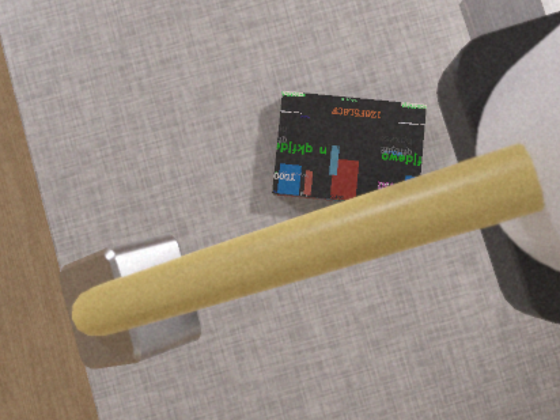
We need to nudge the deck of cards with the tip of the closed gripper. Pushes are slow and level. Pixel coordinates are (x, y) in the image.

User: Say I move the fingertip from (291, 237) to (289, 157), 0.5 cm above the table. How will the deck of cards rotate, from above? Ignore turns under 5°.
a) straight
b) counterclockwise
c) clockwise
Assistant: c
